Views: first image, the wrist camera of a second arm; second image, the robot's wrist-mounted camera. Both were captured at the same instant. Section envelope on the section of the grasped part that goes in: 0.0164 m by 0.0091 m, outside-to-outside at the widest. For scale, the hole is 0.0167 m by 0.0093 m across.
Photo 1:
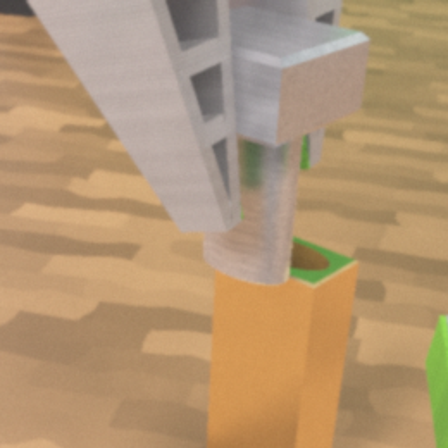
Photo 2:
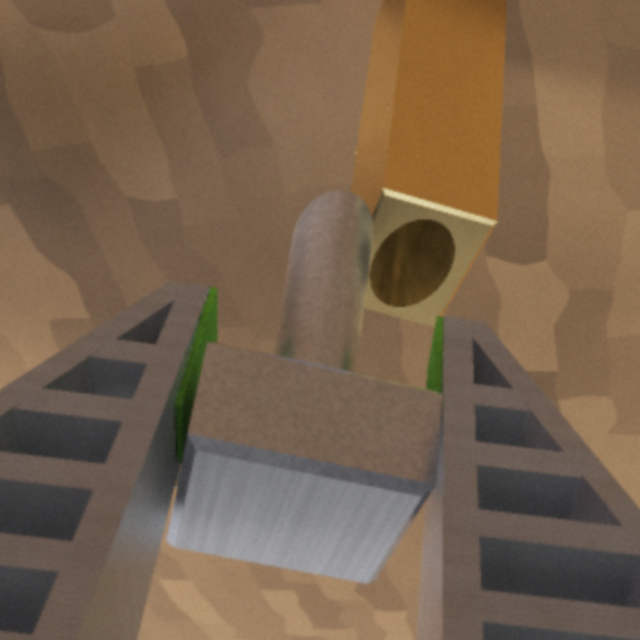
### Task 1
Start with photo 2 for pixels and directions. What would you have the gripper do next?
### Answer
Roll the grasped part 2 degrees clockwise, as seen from its rear end. Shift the grasped part 9.7 mm right and 3.4 mm farther from the camera. Then slide it straight in.

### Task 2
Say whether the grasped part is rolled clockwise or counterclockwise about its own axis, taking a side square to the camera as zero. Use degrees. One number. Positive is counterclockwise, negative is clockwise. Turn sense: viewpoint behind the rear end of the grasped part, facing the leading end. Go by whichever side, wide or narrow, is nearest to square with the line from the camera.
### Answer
-7

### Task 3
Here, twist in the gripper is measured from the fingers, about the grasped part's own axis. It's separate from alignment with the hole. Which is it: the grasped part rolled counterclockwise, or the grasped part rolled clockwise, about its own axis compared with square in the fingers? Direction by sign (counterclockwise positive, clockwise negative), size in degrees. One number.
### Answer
-10
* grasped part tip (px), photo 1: (245, 268)
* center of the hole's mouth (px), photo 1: (287, 252)
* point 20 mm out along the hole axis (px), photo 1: (298, 139)
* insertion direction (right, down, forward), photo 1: [-0.06, 0.81, 0.58]
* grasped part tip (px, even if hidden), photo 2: (332, 236)
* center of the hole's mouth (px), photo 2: (411, 265)
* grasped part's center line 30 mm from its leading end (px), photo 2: (300, 456)
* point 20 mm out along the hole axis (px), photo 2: (397, 403)
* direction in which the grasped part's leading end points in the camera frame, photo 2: [0.08, -0.85, 0.52]
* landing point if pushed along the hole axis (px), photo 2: (332, 235)
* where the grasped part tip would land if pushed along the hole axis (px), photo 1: (245, 269)
